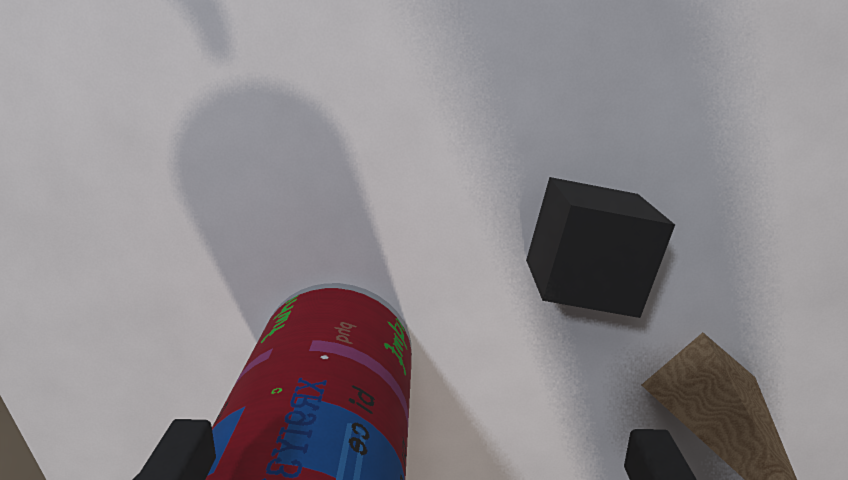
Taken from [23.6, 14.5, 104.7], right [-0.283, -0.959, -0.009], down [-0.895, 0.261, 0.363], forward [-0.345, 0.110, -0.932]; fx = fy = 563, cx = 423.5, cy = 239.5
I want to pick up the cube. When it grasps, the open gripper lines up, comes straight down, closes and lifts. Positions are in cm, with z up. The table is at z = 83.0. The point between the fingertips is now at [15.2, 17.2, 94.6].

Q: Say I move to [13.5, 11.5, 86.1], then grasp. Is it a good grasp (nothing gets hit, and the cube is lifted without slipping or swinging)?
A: Yes

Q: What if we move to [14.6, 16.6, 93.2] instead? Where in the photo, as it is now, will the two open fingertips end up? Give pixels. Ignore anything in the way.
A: [265, 413] and [633, 421]

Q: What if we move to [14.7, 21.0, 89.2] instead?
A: [171, 361] and [456, 367]

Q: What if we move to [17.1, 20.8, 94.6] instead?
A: [27, 409] and [447, 418]

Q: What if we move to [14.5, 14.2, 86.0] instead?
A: [380, 272] and [632, 277]

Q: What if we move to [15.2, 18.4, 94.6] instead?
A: [164, 451] and [571, 460]

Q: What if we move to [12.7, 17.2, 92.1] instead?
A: [283, 447] and [611, 454]
